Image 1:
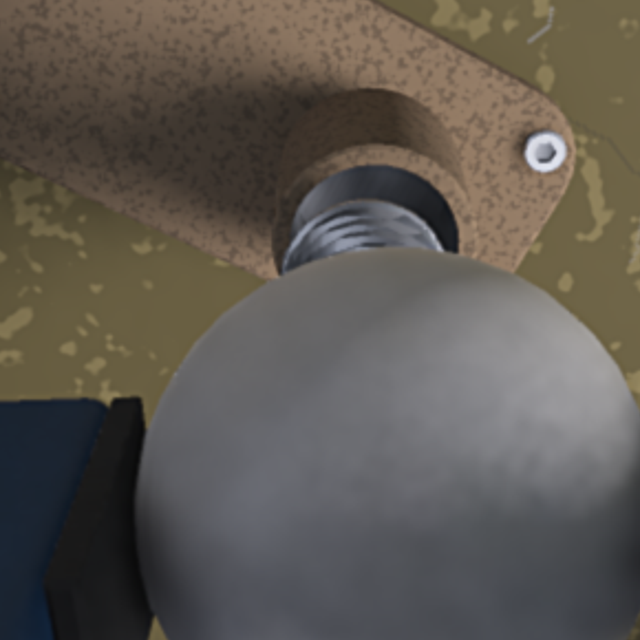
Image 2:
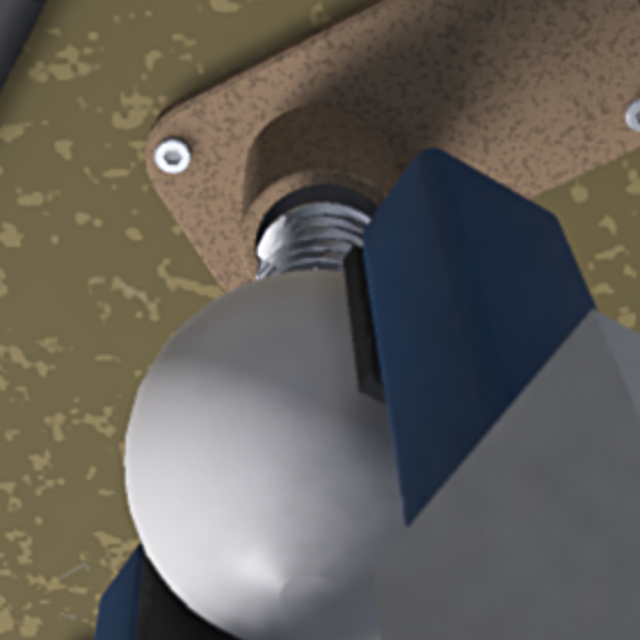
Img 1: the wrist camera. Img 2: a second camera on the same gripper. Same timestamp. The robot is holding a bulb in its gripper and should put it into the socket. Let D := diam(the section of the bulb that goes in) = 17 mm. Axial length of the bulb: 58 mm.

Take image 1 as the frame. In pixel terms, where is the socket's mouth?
(375, 244)
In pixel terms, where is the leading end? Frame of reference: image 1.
(364, 272)
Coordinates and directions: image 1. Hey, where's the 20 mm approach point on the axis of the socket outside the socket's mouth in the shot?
(381, 332)
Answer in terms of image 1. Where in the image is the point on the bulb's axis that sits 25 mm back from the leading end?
(384, 403)
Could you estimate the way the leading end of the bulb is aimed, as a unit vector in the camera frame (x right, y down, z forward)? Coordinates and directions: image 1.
[-0.12, -0.47, 0.88]
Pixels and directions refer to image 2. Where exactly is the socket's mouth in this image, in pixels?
(323, 245)
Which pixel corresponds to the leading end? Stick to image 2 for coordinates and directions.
(325, 256)
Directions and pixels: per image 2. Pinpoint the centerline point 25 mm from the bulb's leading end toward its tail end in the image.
(319, 375)
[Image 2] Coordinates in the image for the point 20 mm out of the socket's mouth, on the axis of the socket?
(327, 330)
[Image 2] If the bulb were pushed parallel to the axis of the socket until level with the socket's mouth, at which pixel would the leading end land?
(324, 236)
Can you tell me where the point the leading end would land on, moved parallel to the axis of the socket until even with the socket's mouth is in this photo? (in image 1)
(363, 251)
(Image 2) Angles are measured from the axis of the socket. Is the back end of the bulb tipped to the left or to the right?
left
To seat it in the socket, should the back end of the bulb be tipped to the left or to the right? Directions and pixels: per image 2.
right
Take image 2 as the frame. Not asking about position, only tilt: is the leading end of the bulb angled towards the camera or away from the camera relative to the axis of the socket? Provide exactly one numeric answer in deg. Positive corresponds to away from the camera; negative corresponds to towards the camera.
-1
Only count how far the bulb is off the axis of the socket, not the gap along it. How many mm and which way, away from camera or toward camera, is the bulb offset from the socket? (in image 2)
1.4 mm toward the camera.
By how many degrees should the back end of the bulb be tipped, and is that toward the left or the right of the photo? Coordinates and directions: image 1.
3°, toward the left.
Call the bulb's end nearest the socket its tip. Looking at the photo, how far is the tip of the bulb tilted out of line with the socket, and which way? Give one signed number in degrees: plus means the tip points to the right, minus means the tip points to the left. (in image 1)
-3°
